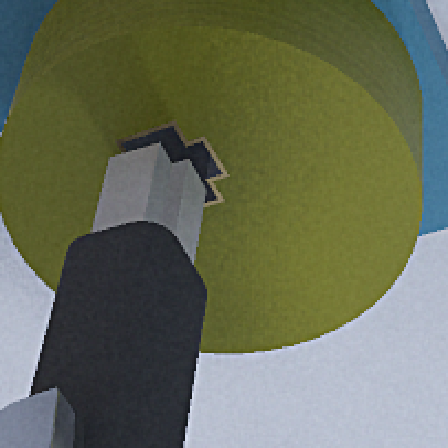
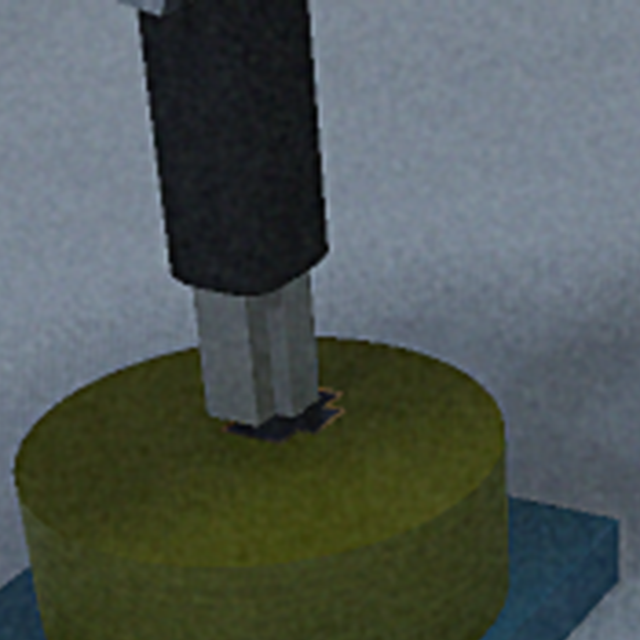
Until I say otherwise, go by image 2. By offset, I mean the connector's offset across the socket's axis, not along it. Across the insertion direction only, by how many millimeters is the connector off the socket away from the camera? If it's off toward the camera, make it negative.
+0.8 mm
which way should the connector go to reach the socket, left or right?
right
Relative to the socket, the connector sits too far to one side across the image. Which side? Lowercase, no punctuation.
left
